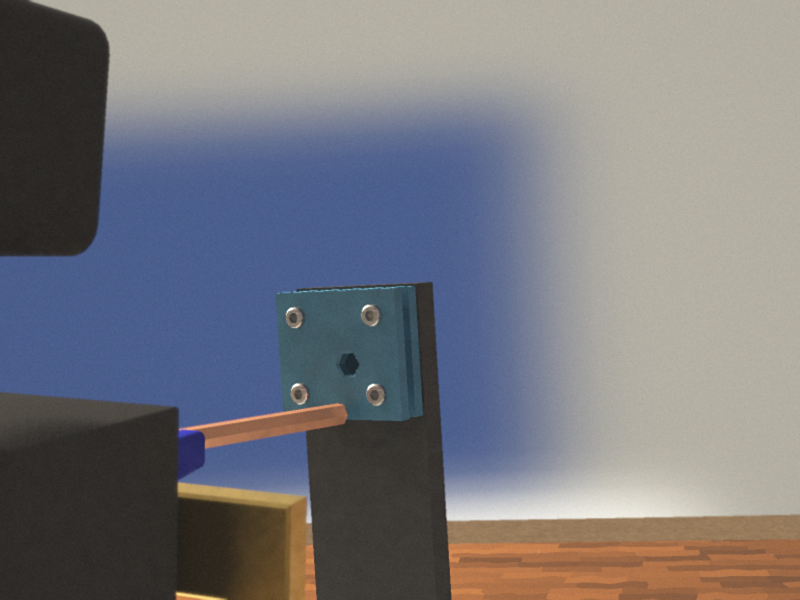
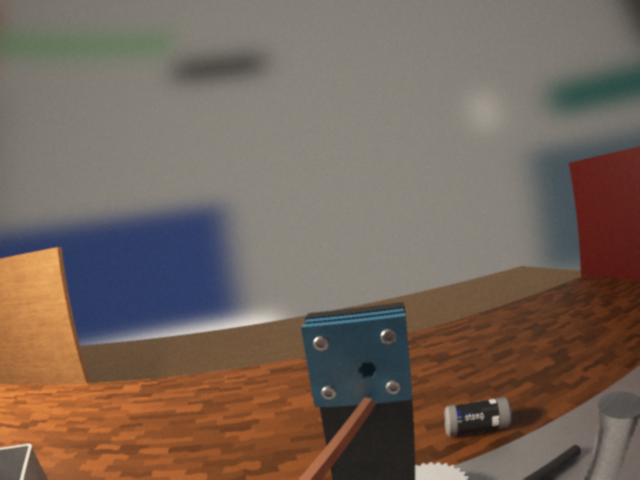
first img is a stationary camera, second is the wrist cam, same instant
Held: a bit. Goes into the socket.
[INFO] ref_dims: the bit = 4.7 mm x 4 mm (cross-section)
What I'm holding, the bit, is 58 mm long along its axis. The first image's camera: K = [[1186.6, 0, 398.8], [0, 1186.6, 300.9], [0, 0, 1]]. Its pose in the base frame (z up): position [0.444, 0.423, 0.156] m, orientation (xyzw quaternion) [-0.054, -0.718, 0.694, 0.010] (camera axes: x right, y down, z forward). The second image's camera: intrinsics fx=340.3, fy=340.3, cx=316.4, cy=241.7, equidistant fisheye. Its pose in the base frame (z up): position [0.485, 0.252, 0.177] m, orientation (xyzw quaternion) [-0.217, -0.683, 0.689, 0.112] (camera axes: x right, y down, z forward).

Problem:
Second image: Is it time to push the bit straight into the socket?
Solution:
No. Tilt the bit's back end 18° right and 3° toward the camera, pivoting on its tip. Twist it 5° counterclockwise, as seen from its back end. Shift the bit 1 mm left and 10 mm toward the camera. Then guide it straight in.
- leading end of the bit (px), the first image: (341, 413)
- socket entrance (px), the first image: (347, 364)
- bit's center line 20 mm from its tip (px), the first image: (262, 426)
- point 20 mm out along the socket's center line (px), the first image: (290, 375)
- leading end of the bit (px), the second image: (368, 403)
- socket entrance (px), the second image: (367, 370)
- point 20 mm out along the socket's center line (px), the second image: (364, 402)
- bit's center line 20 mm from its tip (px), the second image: (341, 440)
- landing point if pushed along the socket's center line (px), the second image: (368, 399)
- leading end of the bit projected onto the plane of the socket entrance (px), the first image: (348, 411)

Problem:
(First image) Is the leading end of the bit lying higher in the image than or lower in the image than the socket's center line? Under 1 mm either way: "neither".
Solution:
lower
